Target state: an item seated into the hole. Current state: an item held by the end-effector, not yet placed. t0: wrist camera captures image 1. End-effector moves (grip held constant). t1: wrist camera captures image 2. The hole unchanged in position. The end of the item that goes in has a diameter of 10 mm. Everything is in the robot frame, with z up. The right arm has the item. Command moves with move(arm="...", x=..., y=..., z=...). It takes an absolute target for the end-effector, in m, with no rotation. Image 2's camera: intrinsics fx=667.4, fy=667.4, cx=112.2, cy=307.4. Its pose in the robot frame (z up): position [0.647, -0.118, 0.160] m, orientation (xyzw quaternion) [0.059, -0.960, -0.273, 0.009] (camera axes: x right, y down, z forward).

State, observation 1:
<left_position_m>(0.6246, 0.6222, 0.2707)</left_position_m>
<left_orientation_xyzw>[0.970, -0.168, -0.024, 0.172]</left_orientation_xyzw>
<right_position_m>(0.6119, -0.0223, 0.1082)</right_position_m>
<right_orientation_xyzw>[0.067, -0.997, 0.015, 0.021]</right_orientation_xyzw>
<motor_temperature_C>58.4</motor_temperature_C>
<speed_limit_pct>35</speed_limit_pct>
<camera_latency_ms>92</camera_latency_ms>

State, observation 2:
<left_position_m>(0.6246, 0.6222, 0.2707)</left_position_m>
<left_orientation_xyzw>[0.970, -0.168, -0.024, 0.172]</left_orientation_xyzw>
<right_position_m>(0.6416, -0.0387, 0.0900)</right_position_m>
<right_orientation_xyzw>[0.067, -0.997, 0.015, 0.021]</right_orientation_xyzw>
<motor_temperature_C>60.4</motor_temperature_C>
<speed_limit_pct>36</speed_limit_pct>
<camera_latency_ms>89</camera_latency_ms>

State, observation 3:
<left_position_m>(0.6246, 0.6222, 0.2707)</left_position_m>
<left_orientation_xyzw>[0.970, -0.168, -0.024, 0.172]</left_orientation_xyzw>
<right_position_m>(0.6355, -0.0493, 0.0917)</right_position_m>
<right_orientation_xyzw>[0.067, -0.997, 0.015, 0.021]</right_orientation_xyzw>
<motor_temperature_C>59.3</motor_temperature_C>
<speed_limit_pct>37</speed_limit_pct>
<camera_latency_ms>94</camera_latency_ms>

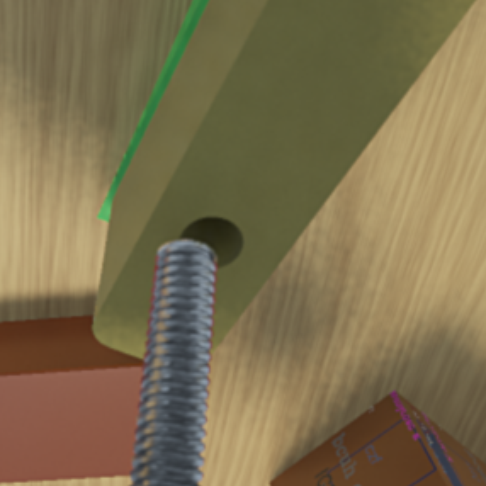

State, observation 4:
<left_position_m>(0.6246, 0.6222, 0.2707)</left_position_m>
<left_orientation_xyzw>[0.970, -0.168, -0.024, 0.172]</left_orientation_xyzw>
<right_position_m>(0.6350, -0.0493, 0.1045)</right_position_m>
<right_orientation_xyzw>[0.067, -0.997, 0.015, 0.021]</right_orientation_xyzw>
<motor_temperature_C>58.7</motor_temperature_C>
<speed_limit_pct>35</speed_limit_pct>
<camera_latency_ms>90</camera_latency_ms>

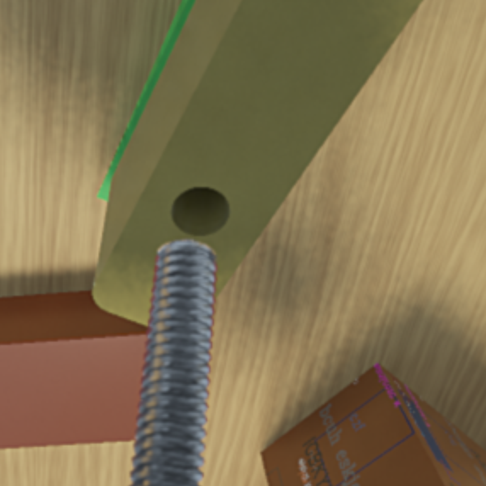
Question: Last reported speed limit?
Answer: 35%

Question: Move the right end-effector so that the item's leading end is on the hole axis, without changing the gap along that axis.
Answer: move(arm="right", x=0.6320, y=-0.0467, z=0.1042)

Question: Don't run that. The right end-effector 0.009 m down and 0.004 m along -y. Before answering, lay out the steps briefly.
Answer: Now at (0.6350, -0.0493, 0.1045)
Move by (0.0000, -0.0040, -0.0090)
x: 0.6350 + 0.0000 = 0.6350
y: -0.0493 - 0.0040 = -0.0533
z: 0.1045 - 0.0090 = 0.0955
Answer: move(arm="right", x=0.6350, y=-0.0533, z=0.0955)

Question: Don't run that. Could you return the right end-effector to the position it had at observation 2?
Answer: move(arm="right", x=0.6416, y=-0.0387, z=0.0900)
